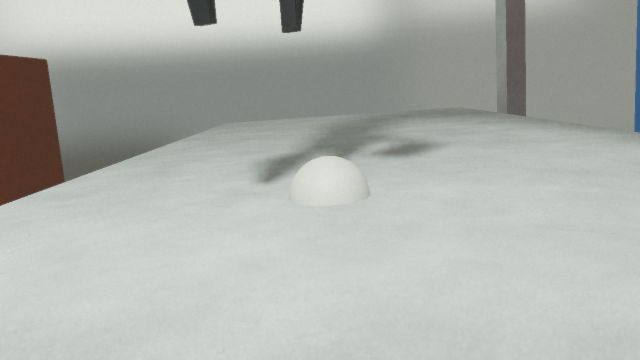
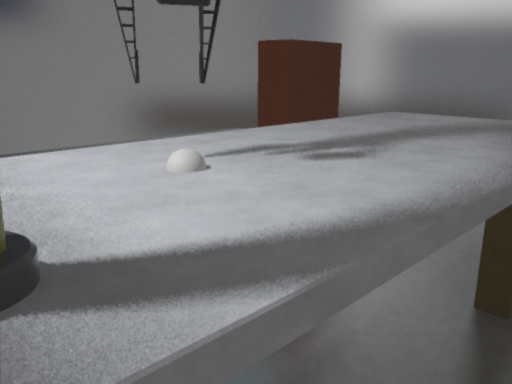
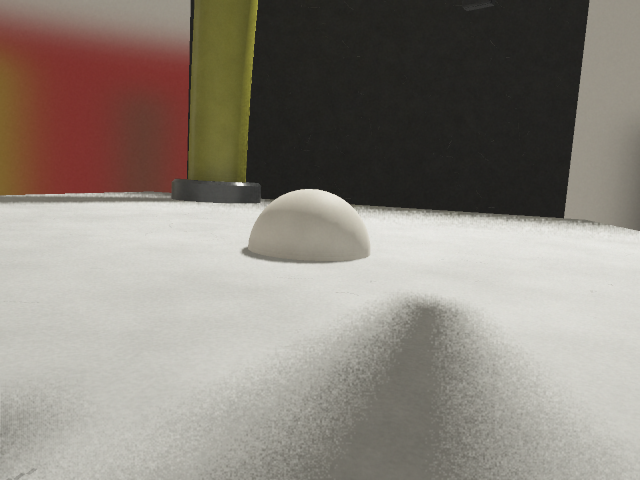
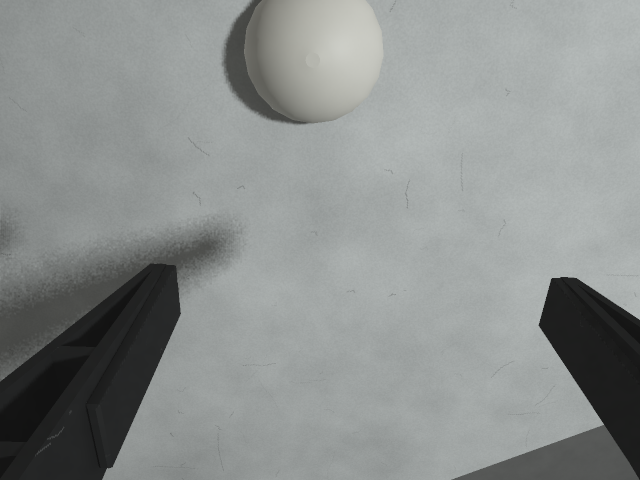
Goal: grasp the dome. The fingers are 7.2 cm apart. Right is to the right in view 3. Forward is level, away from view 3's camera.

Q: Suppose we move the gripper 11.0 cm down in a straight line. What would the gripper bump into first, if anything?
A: The table
